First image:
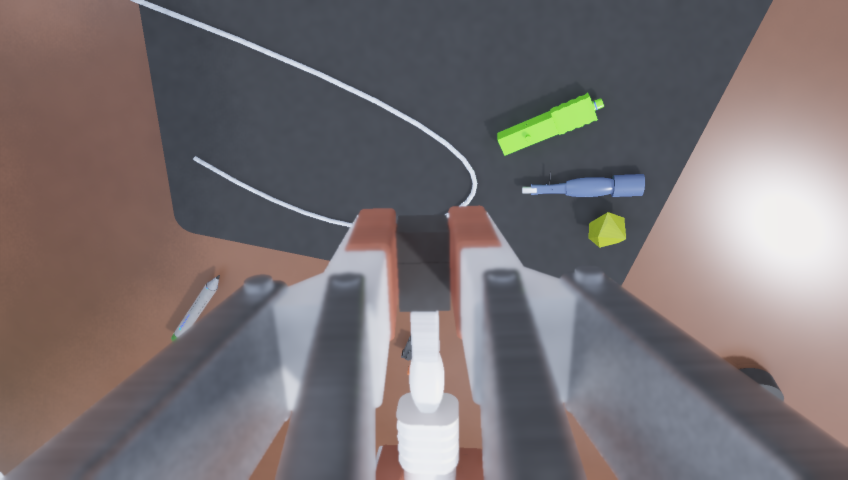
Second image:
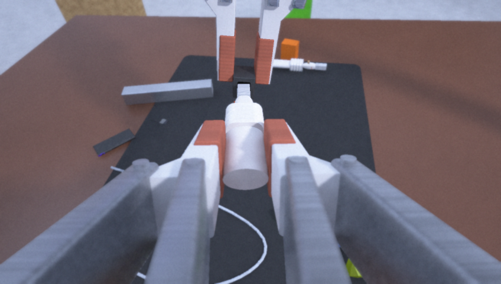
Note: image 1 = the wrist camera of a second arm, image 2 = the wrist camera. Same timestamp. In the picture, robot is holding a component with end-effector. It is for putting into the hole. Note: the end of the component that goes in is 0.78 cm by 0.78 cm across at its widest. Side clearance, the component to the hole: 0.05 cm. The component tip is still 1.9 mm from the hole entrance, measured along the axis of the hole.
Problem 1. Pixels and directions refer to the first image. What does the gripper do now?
Twist the component 5° clockwise, as seen from its rear end. Then push it straight in.
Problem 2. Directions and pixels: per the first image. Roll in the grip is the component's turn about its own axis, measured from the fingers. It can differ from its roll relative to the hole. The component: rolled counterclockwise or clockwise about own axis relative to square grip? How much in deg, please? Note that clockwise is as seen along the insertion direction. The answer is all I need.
0°
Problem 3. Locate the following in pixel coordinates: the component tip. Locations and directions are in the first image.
[424, 305]
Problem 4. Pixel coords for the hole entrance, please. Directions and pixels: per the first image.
[424, 300]
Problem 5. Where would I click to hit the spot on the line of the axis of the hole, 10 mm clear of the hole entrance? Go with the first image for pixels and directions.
[425, 329]
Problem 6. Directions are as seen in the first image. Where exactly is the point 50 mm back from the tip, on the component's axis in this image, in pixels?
[428, 439]
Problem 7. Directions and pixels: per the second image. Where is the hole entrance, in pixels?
[243, 88]
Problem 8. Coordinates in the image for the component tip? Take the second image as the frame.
[243, 89]
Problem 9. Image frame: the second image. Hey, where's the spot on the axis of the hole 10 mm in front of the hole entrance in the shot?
[243, 94]
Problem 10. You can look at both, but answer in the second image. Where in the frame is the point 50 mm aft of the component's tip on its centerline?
[244, 128]
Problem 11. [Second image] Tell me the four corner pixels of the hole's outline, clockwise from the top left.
[237, 81], [251, 82], [249, 95], [236, 94]
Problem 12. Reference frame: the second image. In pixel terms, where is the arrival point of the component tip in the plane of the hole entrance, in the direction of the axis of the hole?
[243, 88]
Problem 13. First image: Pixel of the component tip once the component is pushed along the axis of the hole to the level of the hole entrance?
[424, 300]
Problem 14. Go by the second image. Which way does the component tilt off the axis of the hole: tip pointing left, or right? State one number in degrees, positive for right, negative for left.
0
